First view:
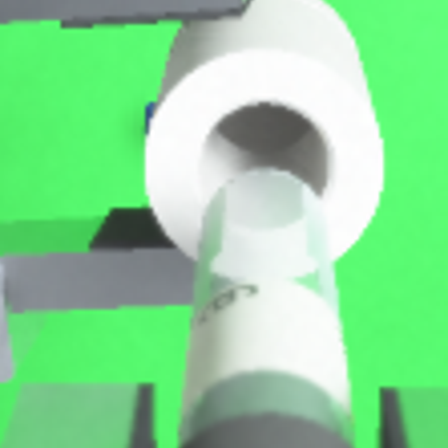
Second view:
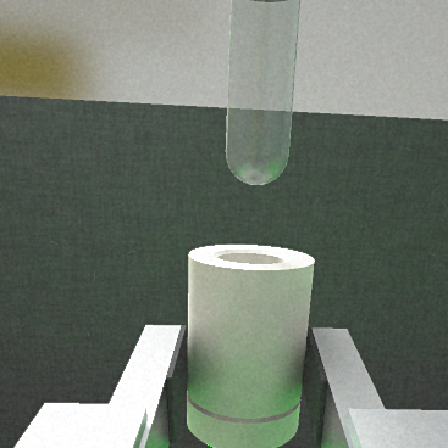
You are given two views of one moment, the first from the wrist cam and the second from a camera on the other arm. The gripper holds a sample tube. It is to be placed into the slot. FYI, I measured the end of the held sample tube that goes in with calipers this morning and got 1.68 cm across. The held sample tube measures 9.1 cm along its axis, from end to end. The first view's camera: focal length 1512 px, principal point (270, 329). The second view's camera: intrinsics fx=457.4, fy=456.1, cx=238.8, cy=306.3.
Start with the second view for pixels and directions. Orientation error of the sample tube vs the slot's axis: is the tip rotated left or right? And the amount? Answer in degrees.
0°
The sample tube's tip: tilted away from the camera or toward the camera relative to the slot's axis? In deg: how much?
0°
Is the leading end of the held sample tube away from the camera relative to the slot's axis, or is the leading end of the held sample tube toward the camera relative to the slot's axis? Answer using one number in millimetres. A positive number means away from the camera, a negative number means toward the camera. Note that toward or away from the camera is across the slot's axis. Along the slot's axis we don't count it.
0
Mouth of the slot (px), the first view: (264, 169)
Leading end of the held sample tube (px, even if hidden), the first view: (264, 213)
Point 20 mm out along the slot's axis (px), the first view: (264, 214)
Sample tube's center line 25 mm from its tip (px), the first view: (264, 281)
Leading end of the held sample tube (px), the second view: (255, 184)
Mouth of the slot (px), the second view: (251, 255)
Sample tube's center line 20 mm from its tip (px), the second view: (259, 104)
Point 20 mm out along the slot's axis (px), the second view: (255, 182)
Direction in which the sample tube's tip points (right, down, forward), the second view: [-0.05, 0.95, 0.30]
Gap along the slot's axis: 19 mm
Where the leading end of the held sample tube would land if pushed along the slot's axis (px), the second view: (251, 255)
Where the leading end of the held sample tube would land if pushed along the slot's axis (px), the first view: (264, 169)
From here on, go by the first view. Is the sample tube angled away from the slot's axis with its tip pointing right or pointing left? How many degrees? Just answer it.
0°
